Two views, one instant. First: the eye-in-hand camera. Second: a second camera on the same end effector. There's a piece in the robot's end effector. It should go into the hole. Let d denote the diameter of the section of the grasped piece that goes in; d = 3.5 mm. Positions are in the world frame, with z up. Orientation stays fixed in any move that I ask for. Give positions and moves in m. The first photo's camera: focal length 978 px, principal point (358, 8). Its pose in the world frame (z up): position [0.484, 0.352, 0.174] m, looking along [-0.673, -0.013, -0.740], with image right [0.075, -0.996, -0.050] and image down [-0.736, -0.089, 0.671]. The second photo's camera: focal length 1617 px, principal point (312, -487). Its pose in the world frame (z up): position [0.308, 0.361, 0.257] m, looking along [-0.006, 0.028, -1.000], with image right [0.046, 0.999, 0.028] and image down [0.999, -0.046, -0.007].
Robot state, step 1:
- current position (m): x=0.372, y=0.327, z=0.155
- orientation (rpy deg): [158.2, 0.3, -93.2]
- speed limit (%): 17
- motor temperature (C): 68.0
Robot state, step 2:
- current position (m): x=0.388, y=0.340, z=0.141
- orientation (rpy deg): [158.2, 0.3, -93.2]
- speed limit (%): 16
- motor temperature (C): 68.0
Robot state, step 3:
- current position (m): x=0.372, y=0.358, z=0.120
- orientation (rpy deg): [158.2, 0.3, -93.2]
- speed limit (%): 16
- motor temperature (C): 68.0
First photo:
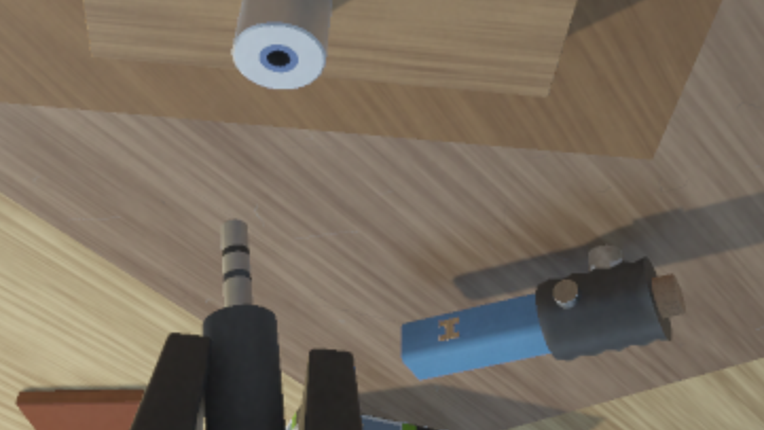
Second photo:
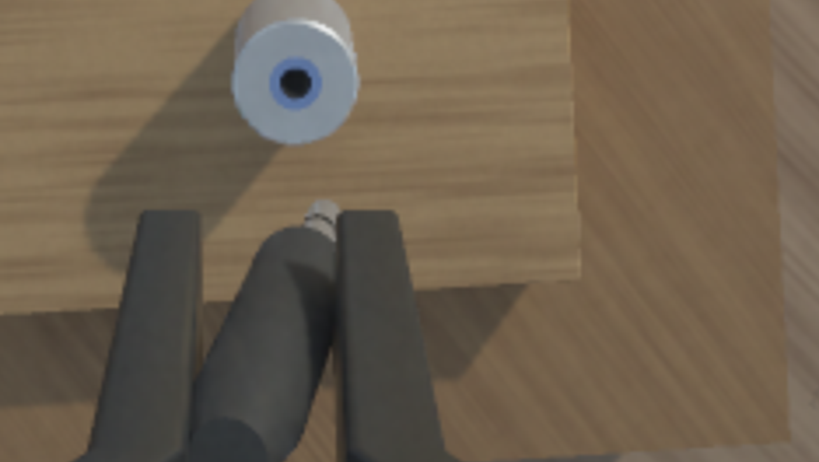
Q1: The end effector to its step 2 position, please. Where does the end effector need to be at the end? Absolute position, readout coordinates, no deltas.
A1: x=0.388, y=0.340, z=0.141
